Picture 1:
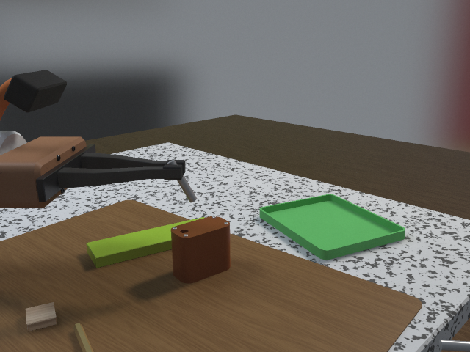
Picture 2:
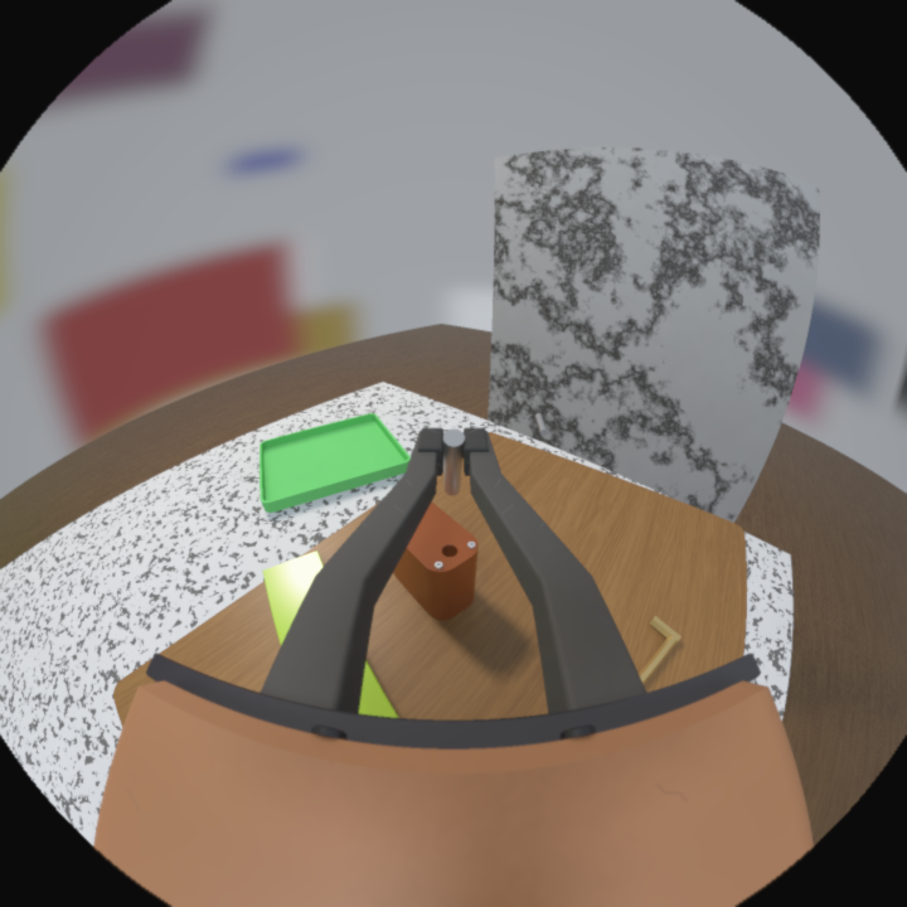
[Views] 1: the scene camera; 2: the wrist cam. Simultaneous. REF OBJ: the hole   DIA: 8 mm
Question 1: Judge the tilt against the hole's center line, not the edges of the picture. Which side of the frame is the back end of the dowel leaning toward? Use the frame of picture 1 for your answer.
Left
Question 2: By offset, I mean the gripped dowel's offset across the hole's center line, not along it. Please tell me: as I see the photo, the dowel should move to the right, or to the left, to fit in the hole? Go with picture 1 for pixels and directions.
To the left
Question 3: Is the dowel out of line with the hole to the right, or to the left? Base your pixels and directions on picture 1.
right
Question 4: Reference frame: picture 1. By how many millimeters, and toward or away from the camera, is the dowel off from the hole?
3 mm toward the camera.
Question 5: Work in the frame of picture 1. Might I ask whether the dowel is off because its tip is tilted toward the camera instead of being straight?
Yes
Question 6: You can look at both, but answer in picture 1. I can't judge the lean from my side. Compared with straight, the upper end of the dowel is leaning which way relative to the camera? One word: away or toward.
away
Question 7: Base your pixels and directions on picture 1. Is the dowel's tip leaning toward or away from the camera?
It's leaning toward the camera.
